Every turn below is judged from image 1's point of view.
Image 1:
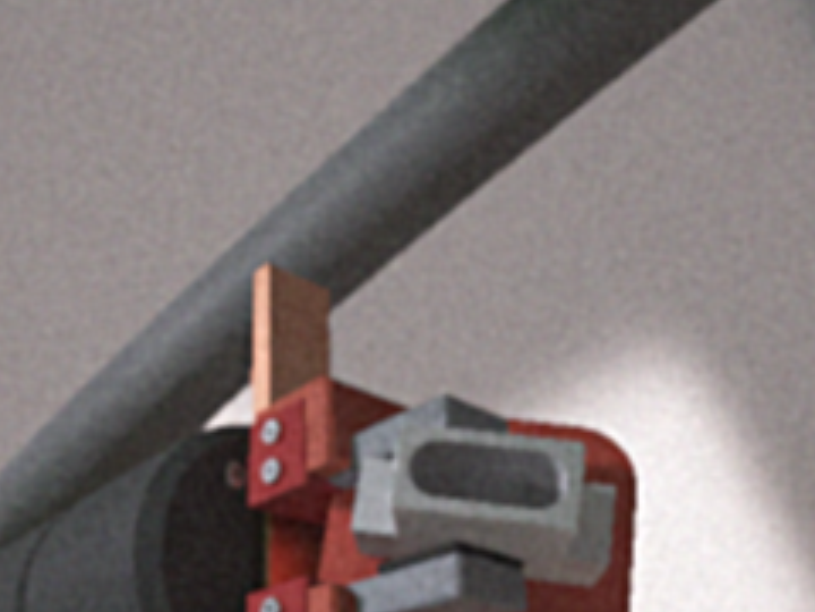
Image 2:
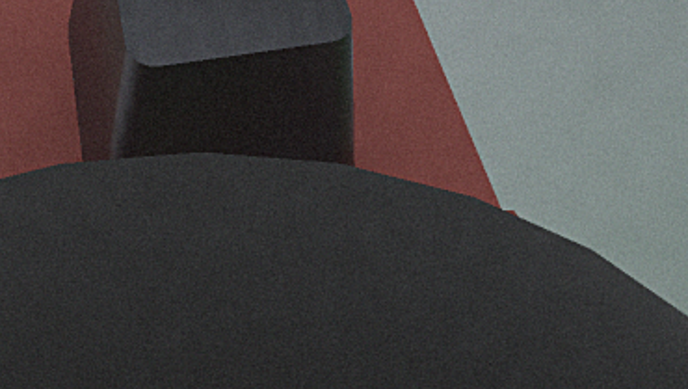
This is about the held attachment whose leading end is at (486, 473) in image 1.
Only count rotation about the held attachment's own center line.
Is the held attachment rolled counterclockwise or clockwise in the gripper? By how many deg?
Clockwise, 11°
